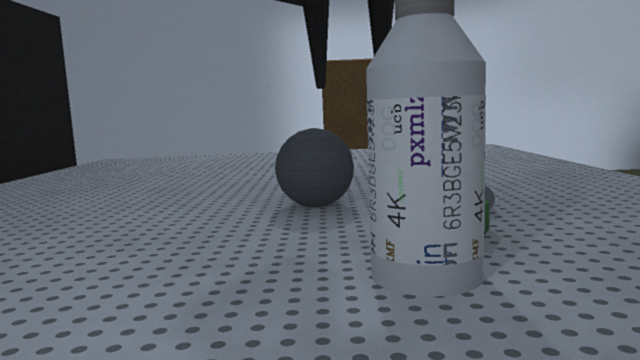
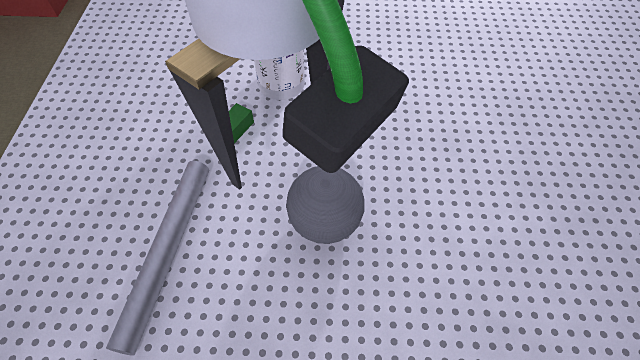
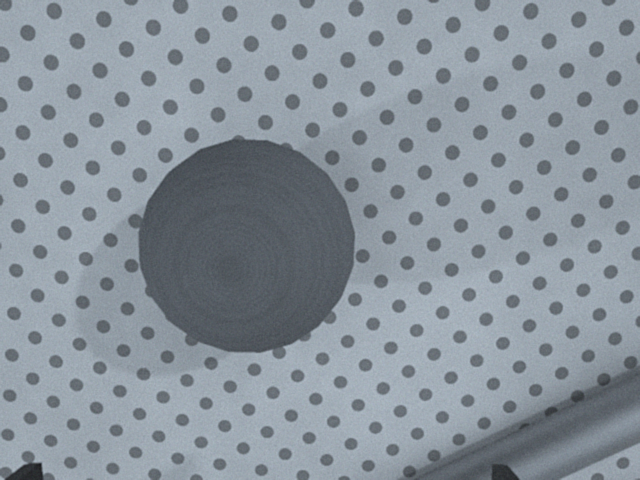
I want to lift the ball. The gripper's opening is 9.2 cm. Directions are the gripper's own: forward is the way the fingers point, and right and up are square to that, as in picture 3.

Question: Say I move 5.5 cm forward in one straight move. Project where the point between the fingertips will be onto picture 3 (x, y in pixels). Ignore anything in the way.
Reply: (286, 361)

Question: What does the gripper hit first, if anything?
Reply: Nothing
